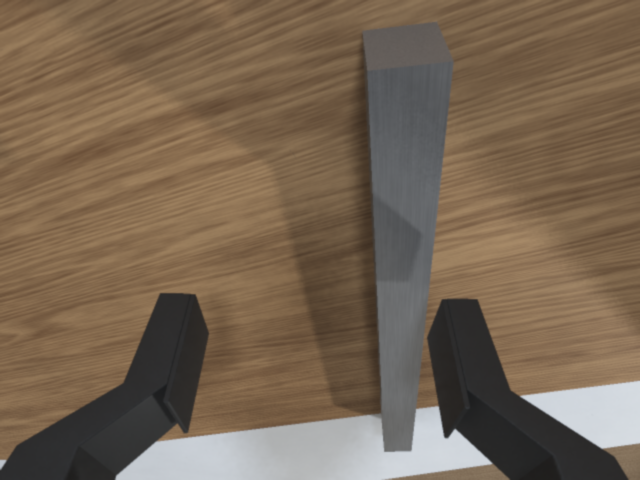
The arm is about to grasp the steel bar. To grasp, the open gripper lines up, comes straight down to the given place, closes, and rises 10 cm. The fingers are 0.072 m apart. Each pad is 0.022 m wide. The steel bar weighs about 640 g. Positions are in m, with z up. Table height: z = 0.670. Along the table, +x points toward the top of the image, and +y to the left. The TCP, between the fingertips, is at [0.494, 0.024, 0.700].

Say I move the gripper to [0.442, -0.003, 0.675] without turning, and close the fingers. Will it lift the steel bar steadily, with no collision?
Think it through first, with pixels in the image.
Open fingertips: [300, 330] and [464, 333]
Their height above the table: 0.005 m
Way in: clear.
The fingers overlap it by 0.015 m from their tips.
Width at the pads: 0.019 m
Once gripped, the pads press on it head-on.
Weight: about 640 g
Center of mass: [398, 337], 0.004 m horizontally from the middle of where it's gripped
The pads can hold that.
Answer: Yes

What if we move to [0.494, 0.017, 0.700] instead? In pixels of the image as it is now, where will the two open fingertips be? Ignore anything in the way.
[225, 314] and [456, 319]

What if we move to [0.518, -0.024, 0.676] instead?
[358, 207] and [591, 211]

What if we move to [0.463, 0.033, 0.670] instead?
[210, 292] and [385, 296]

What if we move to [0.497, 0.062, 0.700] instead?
[80, 307] and [314, 312]

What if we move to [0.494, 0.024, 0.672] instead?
[218, 247] and [420, 251]

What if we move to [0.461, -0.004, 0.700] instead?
[297, 363] and [492, 367]

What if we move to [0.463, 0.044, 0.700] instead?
[165, 360] and [362, 364]
